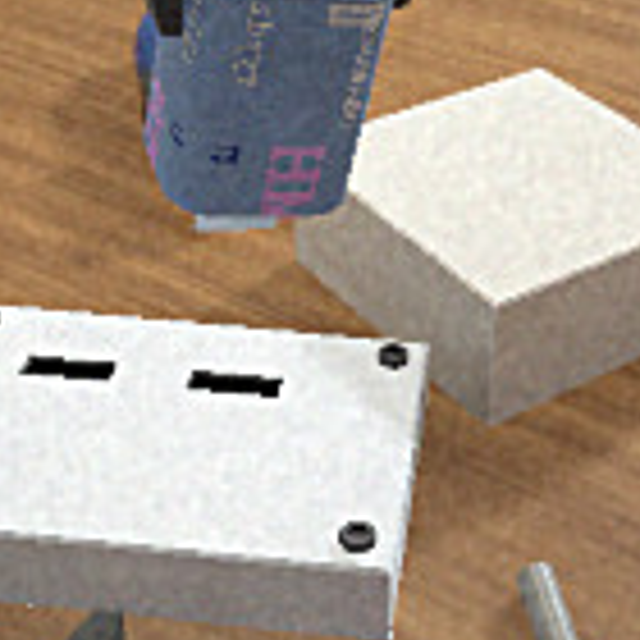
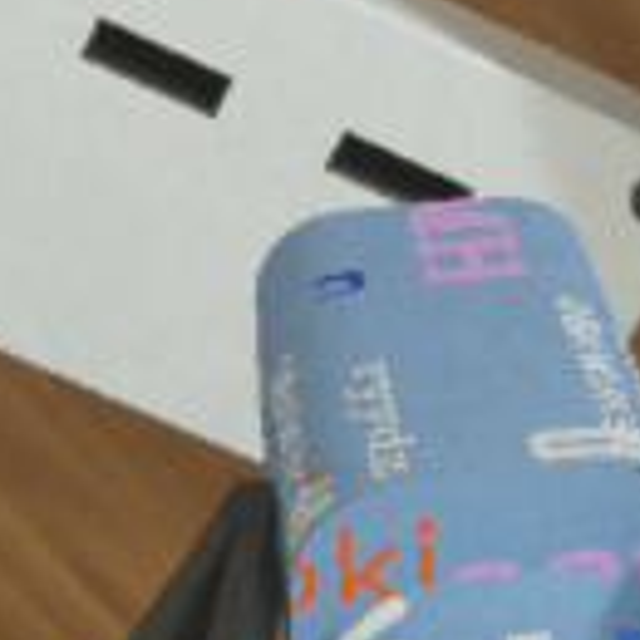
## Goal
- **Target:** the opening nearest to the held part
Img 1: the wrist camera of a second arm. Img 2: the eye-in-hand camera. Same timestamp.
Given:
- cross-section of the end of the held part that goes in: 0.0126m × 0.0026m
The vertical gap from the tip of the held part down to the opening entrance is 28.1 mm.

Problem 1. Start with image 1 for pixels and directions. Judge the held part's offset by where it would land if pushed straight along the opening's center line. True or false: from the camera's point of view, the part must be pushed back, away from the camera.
False
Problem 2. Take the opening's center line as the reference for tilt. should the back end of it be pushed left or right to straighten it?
left
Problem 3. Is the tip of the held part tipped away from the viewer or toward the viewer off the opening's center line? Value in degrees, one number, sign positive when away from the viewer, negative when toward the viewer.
3
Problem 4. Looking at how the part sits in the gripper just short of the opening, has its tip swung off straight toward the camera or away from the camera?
Its tip has swung 3° away from the camera.
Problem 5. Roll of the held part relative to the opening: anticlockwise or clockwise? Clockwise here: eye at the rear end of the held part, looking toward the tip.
anticlockwise
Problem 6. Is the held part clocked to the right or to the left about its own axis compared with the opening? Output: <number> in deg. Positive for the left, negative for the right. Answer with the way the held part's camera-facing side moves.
-27
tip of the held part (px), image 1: (232, 225)
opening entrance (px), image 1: (234, 383)
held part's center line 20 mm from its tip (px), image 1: (254, 115)
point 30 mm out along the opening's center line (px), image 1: (227, 227)
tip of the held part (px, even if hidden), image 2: (404, 269)
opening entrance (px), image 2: (399, 179)
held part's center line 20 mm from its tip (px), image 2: (438, 401)
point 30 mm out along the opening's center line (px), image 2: (385, 314)
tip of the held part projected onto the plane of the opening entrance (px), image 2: (415, 149)
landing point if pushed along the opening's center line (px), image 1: (239, 369)
